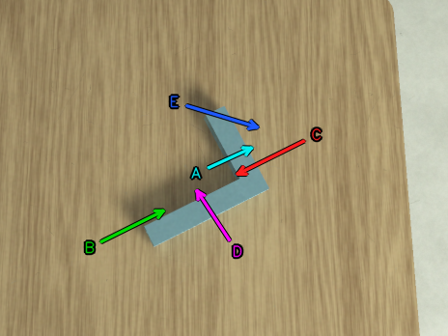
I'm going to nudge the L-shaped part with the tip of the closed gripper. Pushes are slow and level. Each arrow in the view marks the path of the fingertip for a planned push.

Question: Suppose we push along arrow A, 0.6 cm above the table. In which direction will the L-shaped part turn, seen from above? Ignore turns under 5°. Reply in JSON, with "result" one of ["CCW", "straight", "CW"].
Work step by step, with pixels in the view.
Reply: The push goes from (208, 167) to (251, 148).
In the view, it goes mostly right.
The center of mass is at (215, 184).
The push's line passes above the center of mass.
Pushing right, above the center of mass, turns it clockwise.
Answer: {"result": "CW"}
